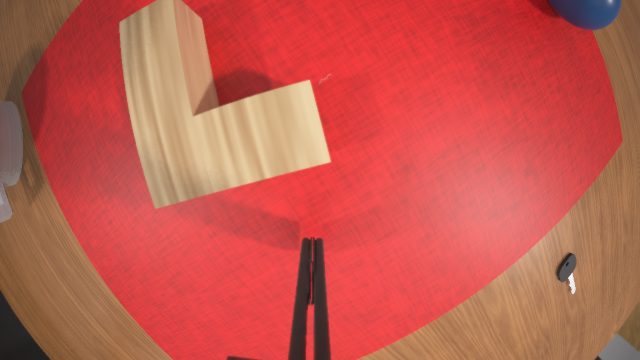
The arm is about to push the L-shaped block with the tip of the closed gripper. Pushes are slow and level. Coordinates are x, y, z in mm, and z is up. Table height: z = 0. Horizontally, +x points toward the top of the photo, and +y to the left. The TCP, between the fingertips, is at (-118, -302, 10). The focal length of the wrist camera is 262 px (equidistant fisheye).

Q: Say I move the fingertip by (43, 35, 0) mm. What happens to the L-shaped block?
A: It slides along with almost no turn.

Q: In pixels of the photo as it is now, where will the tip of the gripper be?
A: (227, 154)

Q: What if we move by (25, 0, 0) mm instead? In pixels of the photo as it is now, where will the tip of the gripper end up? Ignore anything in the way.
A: (311, 197)

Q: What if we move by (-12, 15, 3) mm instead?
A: (279, 278)

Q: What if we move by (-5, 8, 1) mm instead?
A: (294, 262)
